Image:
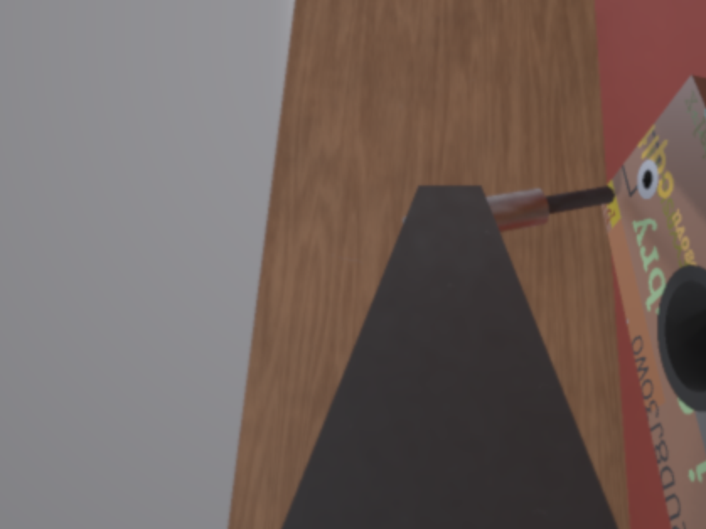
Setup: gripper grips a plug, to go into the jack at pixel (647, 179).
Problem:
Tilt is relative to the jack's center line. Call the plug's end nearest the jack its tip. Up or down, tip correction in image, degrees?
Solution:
Down 17.0°

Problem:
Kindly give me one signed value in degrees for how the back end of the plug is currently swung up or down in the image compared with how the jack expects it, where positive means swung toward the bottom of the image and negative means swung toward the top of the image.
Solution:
+17.0°

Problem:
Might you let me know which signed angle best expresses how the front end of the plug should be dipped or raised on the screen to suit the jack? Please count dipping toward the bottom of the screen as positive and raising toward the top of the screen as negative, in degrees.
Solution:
+17.0°

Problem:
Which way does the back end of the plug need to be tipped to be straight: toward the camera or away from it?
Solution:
The back end needs to be tipped away from the camera.

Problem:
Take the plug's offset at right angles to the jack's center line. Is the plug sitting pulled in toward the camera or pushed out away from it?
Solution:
Pushed out away from the camera, 12.4 mm.

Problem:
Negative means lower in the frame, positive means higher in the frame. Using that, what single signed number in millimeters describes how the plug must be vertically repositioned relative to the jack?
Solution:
+4.5 mm
